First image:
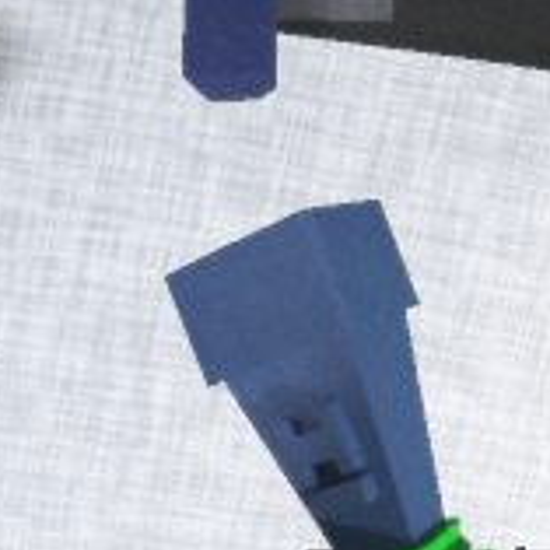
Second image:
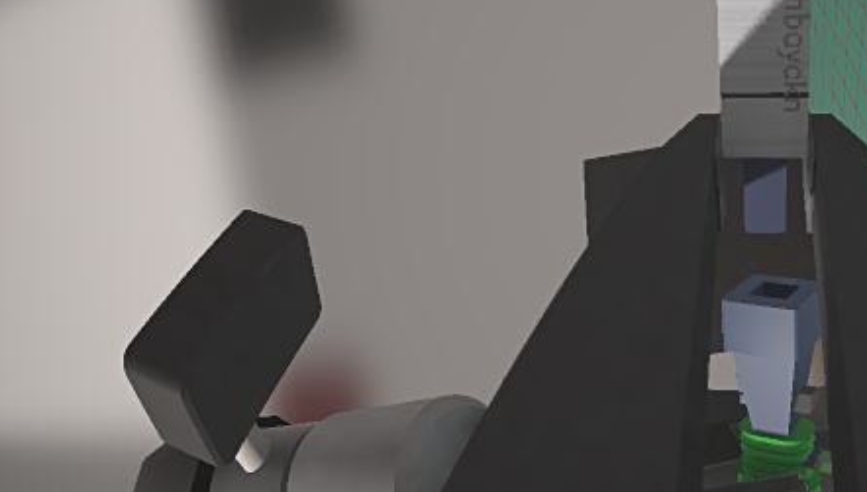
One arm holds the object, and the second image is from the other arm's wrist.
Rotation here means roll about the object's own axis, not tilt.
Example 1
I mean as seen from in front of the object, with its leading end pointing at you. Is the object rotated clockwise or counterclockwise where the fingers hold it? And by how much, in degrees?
Clockwise, 23 degrees
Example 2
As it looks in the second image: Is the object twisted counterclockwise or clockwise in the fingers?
Clockwise
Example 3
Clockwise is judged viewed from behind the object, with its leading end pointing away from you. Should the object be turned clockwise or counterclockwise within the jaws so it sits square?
Clockwise
